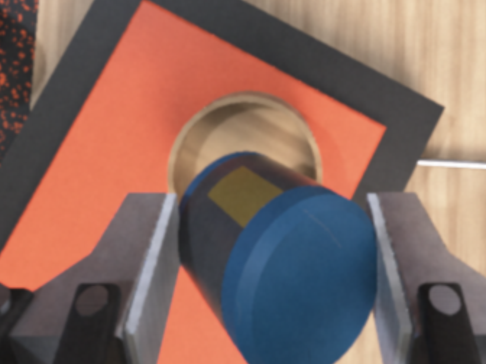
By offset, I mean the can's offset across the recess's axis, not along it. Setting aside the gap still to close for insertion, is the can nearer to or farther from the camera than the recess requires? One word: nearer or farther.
farther

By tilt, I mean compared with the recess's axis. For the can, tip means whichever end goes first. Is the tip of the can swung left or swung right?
It's swung left.

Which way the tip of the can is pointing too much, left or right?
It points too much to the left.

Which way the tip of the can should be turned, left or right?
It should be turned to the right.
